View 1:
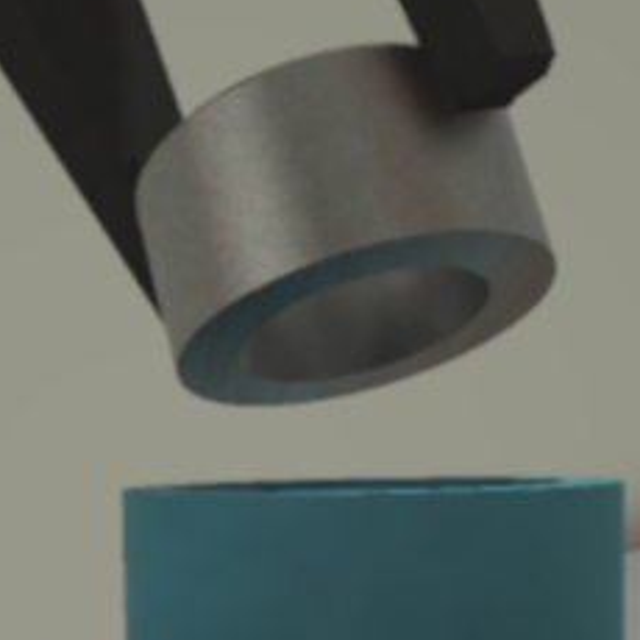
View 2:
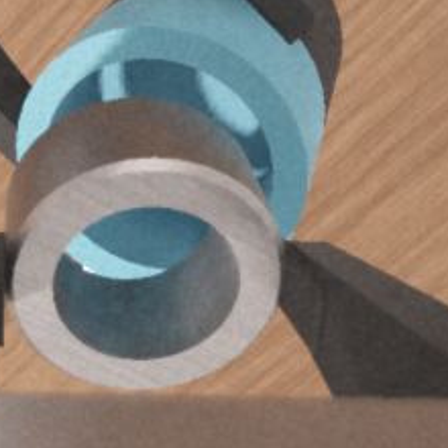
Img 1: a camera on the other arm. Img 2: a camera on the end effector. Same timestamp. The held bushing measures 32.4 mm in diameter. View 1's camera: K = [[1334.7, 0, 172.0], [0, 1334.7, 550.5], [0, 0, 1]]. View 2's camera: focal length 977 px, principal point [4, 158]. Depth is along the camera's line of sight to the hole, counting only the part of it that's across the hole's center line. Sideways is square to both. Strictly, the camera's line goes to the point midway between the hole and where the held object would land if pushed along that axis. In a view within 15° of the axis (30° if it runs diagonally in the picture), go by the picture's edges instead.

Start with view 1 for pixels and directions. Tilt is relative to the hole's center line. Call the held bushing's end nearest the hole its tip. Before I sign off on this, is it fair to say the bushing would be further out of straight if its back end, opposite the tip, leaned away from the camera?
Yes
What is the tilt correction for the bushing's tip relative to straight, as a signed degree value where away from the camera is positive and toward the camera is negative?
+17°
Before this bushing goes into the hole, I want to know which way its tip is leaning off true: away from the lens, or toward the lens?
Toward the lens
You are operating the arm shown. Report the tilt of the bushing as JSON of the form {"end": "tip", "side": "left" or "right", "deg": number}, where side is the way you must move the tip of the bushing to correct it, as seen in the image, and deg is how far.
{"end": "tip", "side": "left", "deg": 14}
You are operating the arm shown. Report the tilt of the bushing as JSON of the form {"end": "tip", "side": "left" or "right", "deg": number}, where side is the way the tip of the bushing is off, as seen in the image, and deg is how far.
{"end": "tip", "side": "right", "deg": 14}
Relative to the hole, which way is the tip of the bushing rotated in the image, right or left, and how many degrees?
Right, 14 degrees
